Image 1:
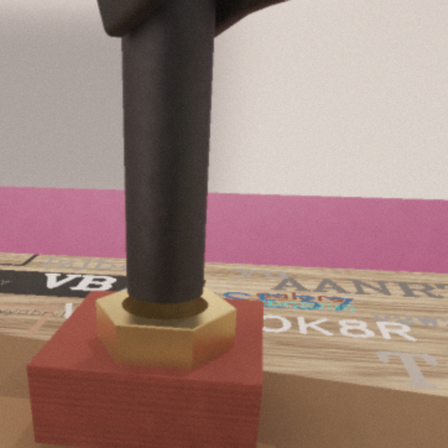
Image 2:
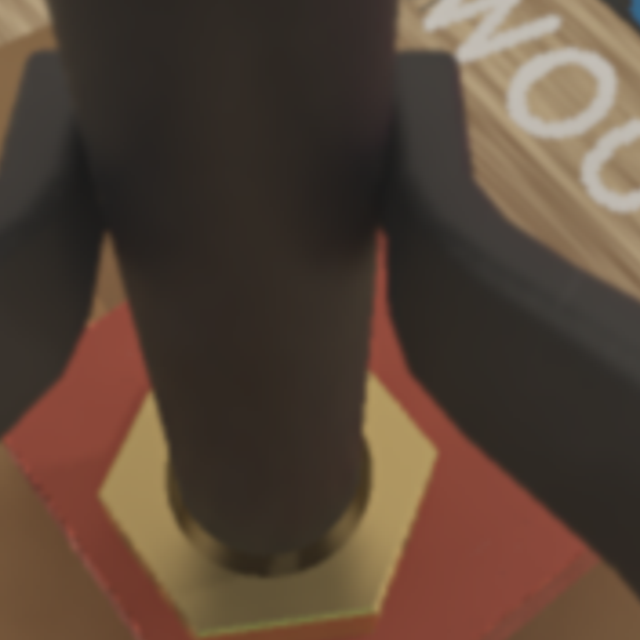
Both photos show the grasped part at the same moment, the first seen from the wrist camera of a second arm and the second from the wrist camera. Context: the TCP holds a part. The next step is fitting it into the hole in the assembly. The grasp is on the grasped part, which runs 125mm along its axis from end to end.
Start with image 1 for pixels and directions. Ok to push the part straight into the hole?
Yes. It's lined up and straight, so slide it straight in.
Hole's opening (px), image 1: (164, 303)
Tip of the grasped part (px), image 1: (165, 290)
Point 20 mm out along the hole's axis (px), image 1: (165, 242)
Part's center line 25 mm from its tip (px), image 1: (165, 211)
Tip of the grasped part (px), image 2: (268, 462)
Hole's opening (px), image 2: (269, 472)
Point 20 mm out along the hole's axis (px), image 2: (264, 422)
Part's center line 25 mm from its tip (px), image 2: (262, 395)
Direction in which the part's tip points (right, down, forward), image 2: [0.00, 0.50, 0.87]
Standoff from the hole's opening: 4.3 mm
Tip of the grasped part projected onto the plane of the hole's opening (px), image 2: (269, 472)
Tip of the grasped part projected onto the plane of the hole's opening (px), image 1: (164, 303)
